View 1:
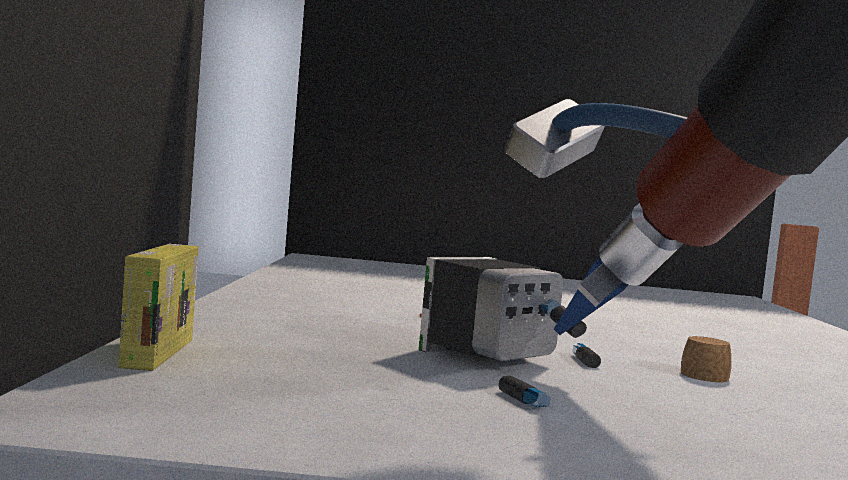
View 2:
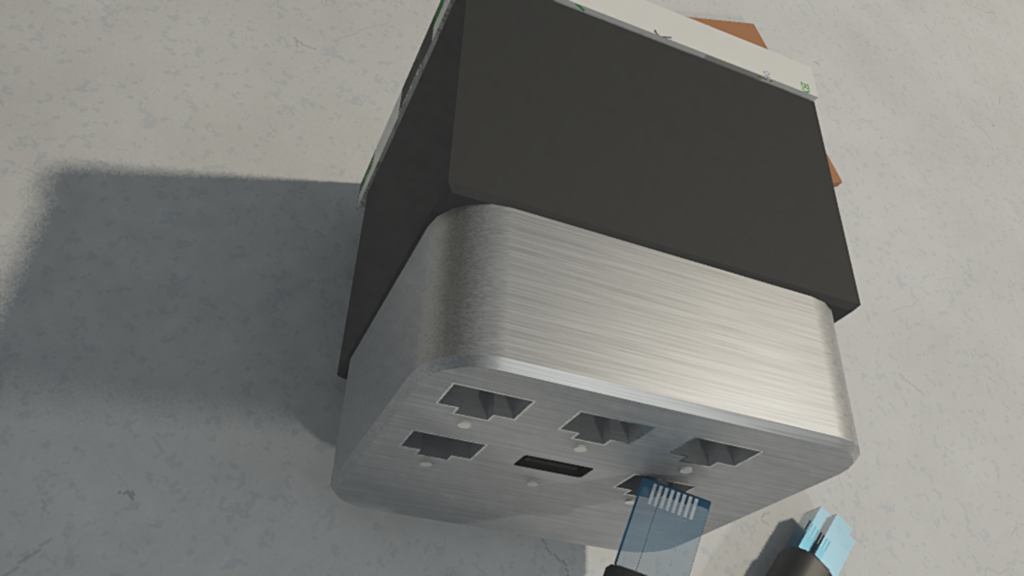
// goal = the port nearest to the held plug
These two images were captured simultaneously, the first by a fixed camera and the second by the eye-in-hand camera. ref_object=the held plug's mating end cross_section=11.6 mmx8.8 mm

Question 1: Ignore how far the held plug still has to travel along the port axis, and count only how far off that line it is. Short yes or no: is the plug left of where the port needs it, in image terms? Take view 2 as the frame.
No
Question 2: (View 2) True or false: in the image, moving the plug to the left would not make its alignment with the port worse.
True
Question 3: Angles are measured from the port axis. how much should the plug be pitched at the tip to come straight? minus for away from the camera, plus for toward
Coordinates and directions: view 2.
-5°
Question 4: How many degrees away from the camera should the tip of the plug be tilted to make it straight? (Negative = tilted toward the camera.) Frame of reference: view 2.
5°
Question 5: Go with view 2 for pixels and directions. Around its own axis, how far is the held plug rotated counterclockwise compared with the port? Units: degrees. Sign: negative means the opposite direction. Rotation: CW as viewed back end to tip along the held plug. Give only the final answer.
30
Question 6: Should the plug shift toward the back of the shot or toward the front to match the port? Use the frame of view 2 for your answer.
Toward the back
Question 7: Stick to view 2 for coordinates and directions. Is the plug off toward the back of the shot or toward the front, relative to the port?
Toward the front
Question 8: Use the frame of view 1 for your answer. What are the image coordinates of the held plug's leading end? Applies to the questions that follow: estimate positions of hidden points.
(546, 304)
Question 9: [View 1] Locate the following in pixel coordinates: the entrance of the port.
(543, 309)
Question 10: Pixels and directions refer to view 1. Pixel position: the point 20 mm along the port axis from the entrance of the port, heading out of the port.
(563, 314)
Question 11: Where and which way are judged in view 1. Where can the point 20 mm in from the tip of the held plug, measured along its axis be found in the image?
(560, 315)
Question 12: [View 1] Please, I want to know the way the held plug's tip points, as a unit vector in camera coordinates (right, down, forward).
[-0.41, -0.37, 0.83]
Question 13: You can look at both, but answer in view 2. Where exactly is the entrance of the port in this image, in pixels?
(654, 486)
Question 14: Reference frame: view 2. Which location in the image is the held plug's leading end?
(676, 493)
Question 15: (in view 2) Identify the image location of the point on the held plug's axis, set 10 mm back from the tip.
(657, 550)
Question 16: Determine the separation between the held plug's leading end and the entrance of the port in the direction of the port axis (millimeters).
2.4
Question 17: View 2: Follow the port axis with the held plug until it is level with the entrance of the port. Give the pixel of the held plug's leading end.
(675, 479)
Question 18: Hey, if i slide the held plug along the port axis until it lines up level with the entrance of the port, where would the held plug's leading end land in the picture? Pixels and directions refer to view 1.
(544, 303)
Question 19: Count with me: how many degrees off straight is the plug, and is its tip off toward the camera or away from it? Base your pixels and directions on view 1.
12 degrees, away from the camera.
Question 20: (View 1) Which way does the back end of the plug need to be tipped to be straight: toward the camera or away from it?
The back end needs to be tipped away from the camera.
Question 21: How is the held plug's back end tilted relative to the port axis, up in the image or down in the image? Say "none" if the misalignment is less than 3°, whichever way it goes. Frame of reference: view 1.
down
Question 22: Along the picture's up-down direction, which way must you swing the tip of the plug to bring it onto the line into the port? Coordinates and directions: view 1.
Downward
